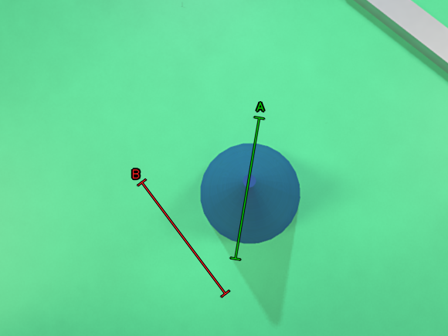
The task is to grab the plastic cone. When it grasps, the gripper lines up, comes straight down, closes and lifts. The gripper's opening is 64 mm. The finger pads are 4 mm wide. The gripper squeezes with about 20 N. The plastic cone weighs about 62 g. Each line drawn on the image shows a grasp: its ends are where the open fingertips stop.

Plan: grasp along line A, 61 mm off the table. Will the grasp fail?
No
